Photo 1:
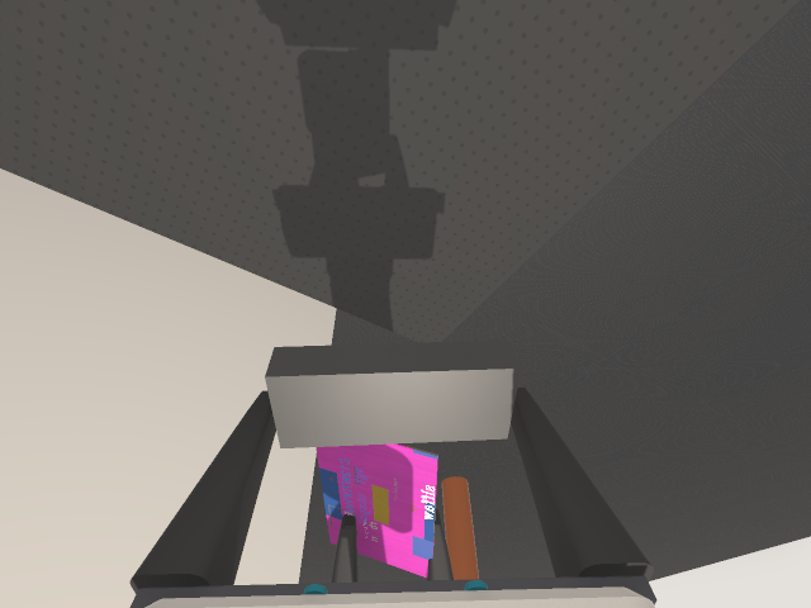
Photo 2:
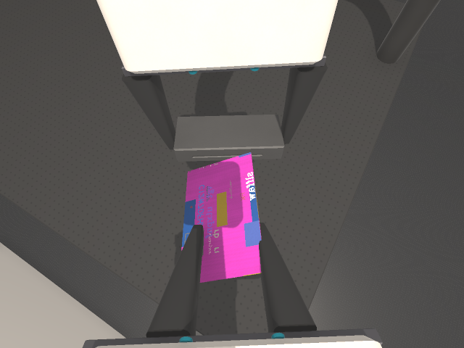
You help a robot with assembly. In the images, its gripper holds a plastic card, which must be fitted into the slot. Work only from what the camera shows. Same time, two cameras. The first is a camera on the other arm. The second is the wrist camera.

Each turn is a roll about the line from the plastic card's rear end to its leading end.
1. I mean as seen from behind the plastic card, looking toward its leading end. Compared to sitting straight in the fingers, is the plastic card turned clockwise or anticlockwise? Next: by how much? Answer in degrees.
Anticlockwise, 23°
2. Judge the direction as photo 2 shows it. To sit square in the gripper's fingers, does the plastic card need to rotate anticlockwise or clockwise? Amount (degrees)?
Clockwise, 23°
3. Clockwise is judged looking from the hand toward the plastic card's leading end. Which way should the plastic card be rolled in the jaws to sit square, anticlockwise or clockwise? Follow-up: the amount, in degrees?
Clockwise, 23°
